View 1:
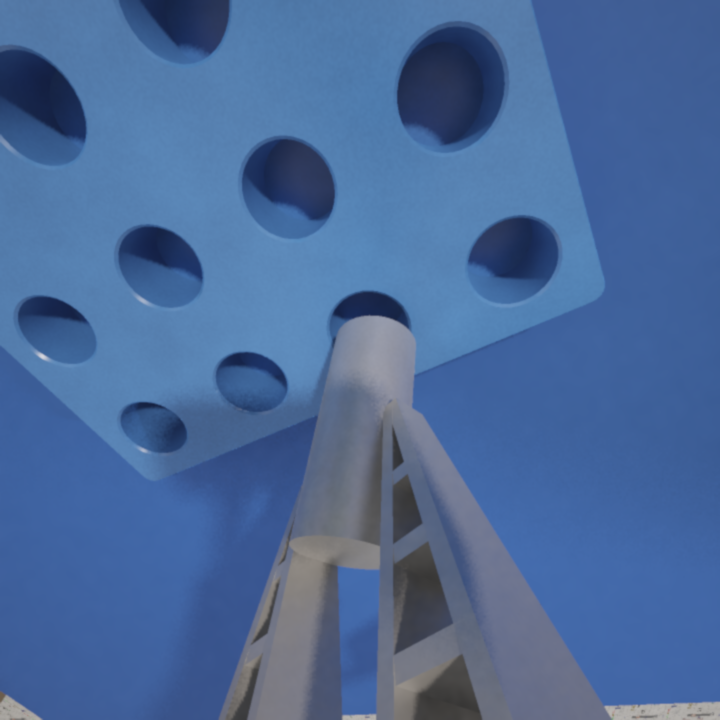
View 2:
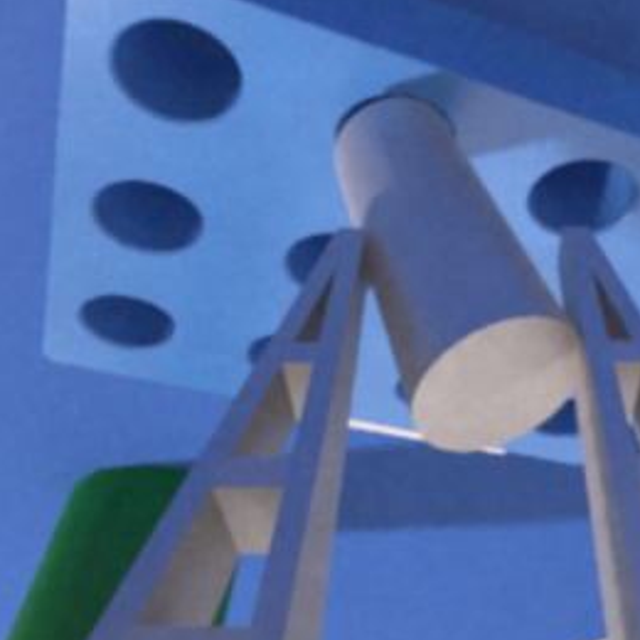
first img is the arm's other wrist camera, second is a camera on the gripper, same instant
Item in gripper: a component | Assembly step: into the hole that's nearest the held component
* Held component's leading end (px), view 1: (375, 344)
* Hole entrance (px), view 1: (368, 330)
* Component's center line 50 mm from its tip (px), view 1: (346, 542)
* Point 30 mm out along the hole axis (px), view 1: (364, 395)
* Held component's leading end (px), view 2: (393, 149)
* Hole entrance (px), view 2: (396, 142)
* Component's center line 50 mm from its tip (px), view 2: (494, 372)
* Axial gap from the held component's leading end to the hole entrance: 4.8 mm
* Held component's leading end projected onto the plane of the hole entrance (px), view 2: (395, 132)
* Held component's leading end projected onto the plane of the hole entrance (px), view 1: (376, 335)
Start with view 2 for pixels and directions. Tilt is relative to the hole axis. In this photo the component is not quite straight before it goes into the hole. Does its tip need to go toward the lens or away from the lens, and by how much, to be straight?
Toward the lens, 12°
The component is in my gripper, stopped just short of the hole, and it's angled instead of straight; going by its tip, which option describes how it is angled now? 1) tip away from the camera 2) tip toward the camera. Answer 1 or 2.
1
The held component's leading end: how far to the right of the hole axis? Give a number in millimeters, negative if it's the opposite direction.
-0.4
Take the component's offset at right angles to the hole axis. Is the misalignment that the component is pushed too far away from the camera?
No
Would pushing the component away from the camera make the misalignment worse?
No
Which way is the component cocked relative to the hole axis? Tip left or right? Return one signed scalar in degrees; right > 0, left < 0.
-17
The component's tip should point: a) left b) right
b
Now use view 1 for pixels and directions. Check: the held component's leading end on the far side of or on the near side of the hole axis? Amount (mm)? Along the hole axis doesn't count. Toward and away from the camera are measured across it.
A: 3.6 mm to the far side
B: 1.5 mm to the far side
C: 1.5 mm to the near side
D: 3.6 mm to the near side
B
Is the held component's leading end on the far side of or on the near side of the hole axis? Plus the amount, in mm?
Far side, 1.5 mm
